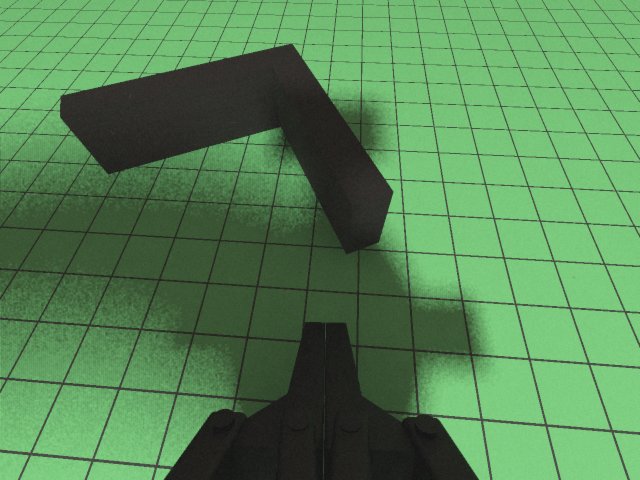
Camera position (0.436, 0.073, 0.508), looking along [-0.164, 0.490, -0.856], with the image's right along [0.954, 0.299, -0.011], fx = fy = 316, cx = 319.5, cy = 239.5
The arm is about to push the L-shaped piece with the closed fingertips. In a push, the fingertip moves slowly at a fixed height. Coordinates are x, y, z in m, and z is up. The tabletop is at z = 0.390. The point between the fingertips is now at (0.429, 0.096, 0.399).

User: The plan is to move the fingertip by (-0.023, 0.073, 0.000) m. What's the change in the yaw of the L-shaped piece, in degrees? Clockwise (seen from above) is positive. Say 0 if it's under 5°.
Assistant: -12

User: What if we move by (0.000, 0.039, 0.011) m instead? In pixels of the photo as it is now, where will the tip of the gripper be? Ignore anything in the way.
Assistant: (356, 235)

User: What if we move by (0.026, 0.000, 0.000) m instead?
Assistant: (403, 372)

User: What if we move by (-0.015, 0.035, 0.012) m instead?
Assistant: (313, 234)
